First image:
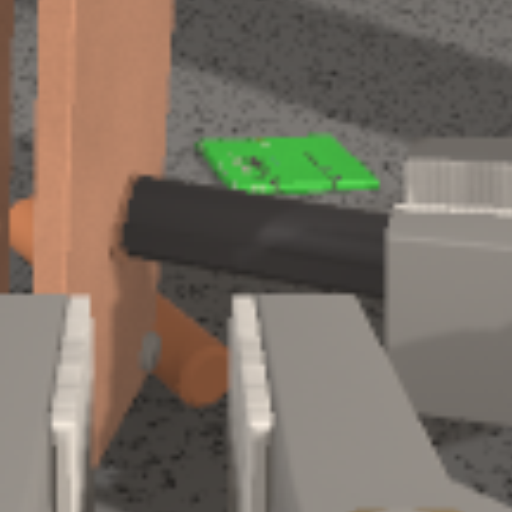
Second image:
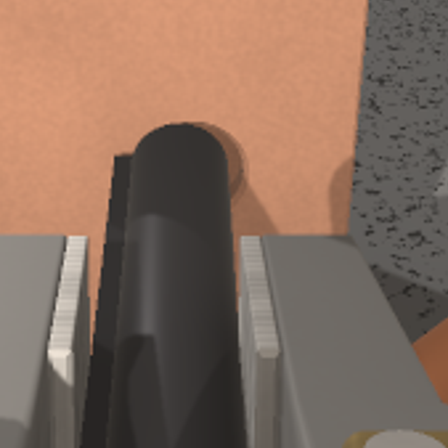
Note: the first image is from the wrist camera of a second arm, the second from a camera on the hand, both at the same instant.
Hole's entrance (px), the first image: (128, 219)
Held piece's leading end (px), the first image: (136, 216)
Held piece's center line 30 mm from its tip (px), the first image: (371, 254)
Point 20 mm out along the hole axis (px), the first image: (280, 244)
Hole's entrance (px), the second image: (192, 173)
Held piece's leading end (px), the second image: (179, 167)
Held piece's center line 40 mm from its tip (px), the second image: (176, 399)
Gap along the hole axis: 1.5 mm
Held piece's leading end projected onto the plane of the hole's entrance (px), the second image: (179, 161)
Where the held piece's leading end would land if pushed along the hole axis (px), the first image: (125, 214)

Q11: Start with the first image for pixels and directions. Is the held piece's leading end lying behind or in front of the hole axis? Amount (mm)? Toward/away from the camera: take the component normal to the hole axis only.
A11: In front, 2.0 mm

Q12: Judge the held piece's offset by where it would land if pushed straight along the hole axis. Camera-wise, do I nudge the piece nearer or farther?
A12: farther

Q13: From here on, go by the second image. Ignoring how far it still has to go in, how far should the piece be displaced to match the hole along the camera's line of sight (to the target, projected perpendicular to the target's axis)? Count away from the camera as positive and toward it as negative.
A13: +1.5 mm

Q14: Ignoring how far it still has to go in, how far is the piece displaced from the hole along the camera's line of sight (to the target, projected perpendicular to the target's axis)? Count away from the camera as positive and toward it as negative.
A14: -1.5 mm
